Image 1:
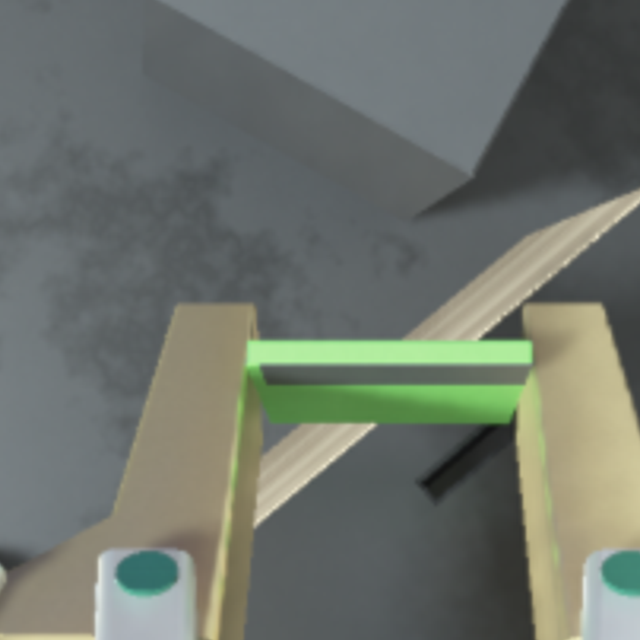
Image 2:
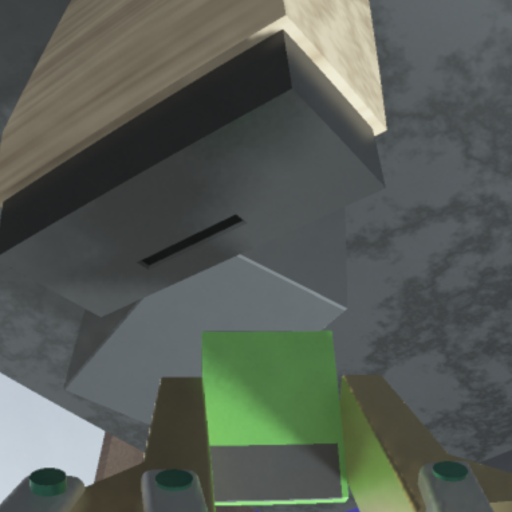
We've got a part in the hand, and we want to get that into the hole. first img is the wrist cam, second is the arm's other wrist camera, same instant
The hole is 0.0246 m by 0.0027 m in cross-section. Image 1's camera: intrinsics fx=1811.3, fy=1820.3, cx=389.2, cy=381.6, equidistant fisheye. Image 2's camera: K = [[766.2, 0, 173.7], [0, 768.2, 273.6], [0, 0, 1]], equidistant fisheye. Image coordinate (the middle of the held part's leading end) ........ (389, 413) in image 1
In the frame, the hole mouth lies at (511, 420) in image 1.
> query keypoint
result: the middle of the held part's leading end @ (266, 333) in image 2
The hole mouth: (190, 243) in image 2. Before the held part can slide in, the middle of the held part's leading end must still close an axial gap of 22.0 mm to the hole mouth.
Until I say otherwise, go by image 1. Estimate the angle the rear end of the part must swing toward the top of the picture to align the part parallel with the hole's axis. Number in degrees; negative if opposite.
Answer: 0

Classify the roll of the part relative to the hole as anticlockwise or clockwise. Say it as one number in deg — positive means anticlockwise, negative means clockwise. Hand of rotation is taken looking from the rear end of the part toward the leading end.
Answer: -40

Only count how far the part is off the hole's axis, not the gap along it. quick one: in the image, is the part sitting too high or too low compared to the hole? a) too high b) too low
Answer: b

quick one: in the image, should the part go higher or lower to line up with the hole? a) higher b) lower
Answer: a
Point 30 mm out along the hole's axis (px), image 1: (531, 373)
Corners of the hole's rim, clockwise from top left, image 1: (420, 481), (584, 342), (599, 360), (436, 499)
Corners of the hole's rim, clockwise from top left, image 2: (140, 262), (235, 216), (243, 222), (149, 268)
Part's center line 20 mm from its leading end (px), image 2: (273, 435)
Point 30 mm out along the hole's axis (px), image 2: (192, 379)
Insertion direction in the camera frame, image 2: [0.00, -0.84, 0.54]
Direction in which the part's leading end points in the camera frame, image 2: [0.00, -0.84, 0.54]
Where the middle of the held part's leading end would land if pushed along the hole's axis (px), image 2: (259, 235)
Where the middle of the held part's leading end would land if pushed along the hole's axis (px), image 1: (389, 443)
